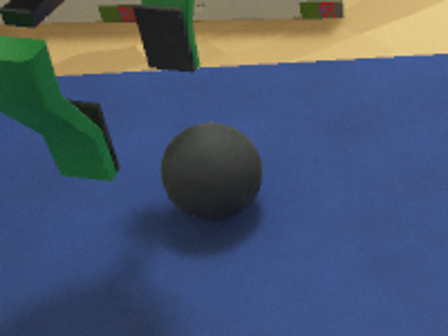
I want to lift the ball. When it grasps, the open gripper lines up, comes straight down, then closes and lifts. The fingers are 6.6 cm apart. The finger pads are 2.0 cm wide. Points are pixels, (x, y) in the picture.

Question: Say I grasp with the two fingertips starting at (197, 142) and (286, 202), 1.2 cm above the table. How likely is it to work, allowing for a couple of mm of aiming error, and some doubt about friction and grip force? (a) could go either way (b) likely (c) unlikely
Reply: b
